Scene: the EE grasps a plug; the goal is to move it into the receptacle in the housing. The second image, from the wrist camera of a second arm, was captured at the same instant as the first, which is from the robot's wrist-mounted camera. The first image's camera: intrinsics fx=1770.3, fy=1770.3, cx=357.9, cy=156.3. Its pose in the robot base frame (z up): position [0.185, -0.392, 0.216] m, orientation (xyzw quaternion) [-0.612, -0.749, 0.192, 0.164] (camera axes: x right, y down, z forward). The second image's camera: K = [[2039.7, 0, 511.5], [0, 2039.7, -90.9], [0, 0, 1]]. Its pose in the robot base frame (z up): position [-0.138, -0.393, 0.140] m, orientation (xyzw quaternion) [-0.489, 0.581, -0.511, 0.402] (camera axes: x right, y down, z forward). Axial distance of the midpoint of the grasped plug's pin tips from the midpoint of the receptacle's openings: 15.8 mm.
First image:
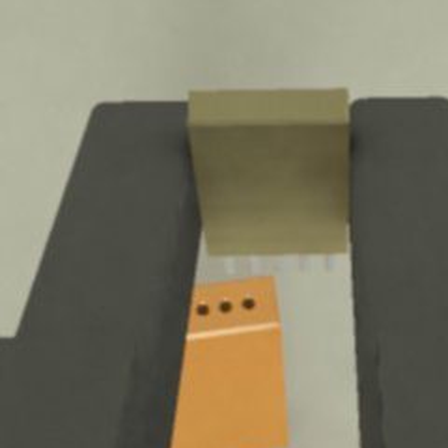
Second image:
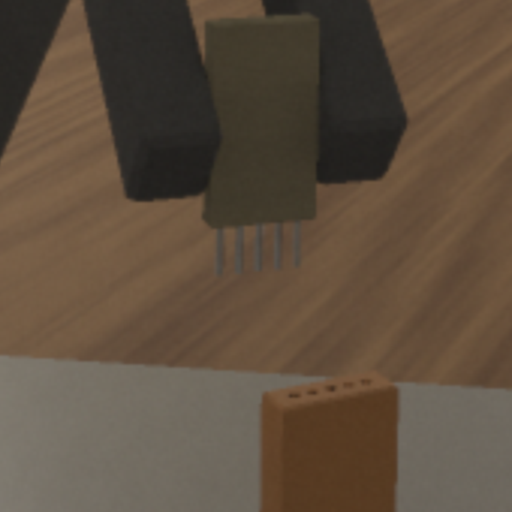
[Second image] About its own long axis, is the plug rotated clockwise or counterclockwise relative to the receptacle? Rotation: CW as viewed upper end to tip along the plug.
Clockwise
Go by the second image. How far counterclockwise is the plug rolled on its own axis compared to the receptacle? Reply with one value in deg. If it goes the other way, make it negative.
-7
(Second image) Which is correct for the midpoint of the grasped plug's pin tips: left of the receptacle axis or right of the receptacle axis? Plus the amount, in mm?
9 mm left
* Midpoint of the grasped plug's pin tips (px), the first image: (279, 268)
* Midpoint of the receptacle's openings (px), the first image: (202, 309)
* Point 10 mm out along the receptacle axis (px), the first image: (196, 269)
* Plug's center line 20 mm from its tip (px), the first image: (273, 174)
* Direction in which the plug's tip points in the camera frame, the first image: [-0.01, 0.49, 0.87]
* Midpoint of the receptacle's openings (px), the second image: (330, 388)
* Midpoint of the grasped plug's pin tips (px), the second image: (258, 270)
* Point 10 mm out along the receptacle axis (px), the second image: (332, 313)
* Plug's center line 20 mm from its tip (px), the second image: (261, 115)
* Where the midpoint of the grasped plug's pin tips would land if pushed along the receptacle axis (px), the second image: (257, 389)
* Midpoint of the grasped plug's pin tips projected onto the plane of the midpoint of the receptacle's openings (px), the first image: (284, 331)
